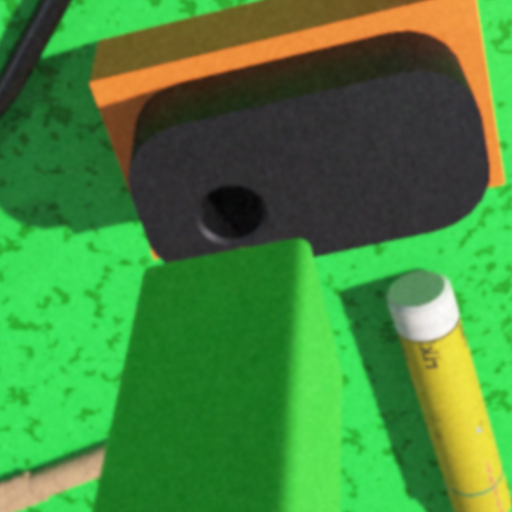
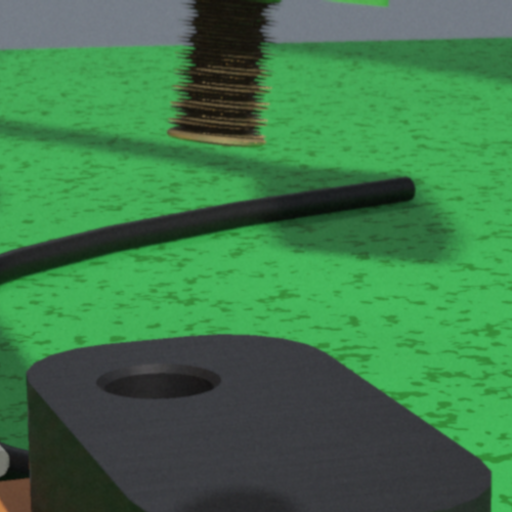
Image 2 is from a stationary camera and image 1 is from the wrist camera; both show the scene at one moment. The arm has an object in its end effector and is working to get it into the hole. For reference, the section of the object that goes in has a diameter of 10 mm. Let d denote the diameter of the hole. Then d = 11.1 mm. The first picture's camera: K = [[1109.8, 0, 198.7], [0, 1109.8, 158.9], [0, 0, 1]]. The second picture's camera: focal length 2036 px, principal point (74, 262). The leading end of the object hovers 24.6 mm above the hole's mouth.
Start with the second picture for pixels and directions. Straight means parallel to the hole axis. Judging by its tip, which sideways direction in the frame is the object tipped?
Left
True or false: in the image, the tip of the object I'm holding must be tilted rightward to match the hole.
True
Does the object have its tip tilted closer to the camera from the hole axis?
yes
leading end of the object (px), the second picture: (215, 141)
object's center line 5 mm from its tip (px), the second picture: (221, 89)
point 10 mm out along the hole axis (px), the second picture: (156, 284)
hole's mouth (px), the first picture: (231, 215)
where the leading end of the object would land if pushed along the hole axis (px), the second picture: (219, 385)
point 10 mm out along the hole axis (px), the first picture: (232, 249)
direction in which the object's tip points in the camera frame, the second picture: [-0.10, 0.98, 0.14]
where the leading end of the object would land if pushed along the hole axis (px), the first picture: (245, 186)
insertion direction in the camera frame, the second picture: [0.03, 0.97, 0.22]
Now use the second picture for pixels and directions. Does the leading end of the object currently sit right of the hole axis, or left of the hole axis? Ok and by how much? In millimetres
6.0 mm right
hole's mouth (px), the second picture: (158, 380)
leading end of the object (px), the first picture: (249, 274)
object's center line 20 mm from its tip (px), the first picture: (240, 347)
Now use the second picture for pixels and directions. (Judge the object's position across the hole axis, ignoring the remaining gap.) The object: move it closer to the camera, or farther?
Farther
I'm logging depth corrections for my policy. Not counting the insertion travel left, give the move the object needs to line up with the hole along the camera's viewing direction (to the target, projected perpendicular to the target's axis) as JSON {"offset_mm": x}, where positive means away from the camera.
{"offset_mm": 2.1}
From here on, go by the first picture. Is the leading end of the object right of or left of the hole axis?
right
